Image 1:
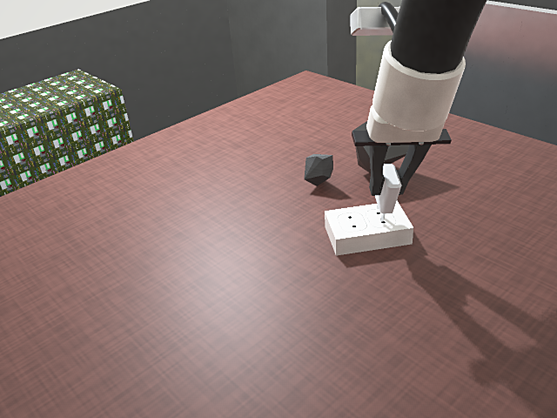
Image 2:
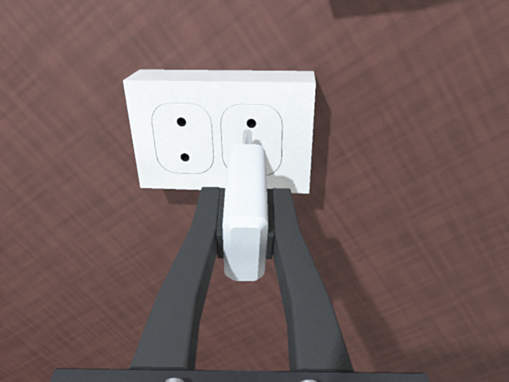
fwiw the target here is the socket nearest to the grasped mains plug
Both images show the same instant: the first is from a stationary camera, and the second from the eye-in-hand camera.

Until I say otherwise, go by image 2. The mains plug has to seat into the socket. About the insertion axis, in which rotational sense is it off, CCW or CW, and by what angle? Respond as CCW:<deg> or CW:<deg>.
CW:3
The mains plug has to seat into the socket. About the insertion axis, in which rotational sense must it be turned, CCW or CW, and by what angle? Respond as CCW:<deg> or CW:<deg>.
CCW:3
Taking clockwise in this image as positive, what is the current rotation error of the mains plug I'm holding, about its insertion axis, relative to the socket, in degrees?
+3°
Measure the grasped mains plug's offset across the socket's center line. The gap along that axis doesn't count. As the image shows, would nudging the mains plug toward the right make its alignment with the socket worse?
No
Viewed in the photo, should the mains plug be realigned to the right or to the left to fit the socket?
Right
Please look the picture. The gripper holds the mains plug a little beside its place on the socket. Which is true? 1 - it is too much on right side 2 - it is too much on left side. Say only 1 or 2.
2
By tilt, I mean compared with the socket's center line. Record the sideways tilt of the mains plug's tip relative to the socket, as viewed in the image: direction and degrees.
Left, 9°
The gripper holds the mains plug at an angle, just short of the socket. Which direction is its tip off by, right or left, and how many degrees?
Left, 9 degrees
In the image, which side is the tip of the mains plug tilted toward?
Left
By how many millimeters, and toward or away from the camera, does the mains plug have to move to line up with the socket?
1.7 mm toward the camera.
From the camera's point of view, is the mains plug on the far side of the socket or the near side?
The far side
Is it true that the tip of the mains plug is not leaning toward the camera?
No
